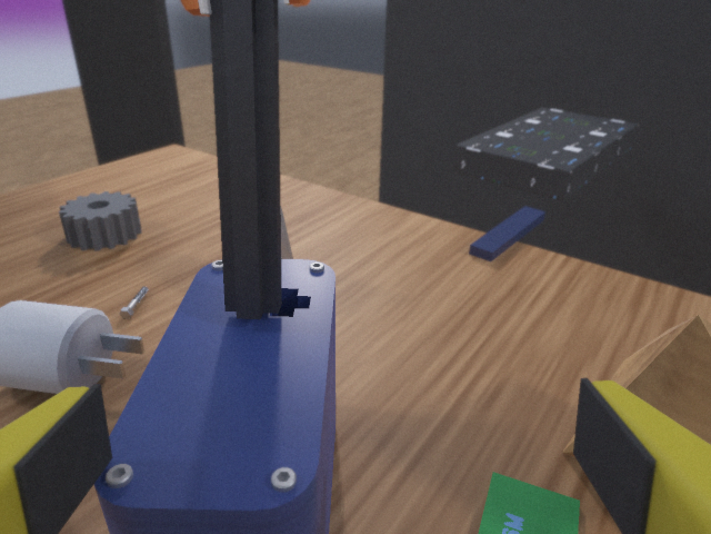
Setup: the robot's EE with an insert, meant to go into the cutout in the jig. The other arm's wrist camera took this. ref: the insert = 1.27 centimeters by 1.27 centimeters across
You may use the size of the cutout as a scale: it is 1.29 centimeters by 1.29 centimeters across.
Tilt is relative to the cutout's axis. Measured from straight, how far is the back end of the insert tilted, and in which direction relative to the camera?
9°, away from the camera
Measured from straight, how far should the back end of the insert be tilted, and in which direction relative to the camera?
9°, toward the camera
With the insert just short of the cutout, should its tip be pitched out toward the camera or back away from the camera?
Back away from the camera
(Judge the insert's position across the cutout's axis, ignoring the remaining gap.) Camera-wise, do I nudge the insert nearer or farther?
farther
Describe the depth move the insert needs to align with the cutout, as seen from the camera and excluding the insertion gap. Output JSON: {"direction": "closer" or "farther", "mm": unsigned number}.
{"direction": "farther", "mm": 4.7}
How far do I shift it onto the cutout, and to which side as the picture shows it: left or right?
7.6 mm to the right
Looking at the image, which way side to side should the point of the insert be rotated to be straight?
Right
